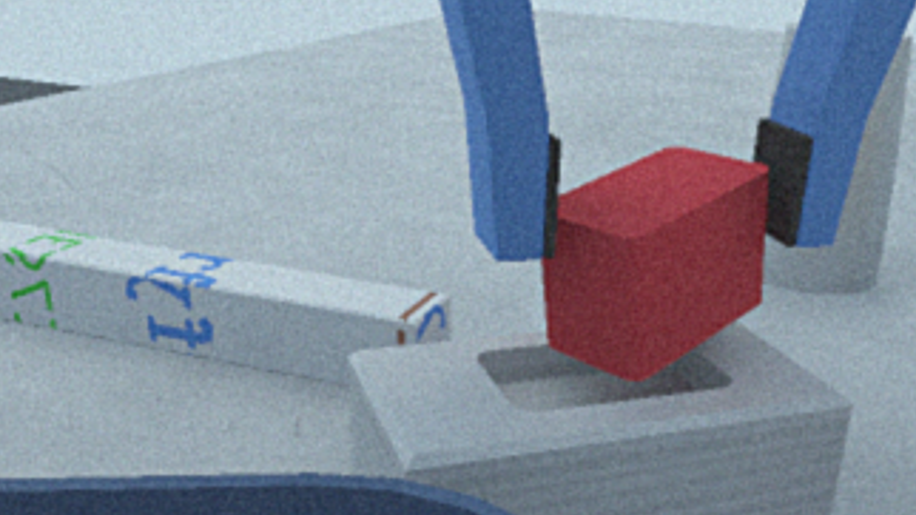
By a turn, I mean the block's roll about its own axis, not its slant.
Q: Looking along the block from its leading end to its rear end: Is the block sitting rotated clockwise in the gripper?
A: Yes

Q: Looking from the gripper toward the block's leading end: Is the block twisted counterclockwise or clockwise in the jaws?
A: Counterclockwise

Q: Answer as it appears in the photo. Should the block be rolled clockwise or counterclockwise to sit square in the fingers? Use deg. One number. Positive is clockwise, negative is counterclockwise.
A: 29
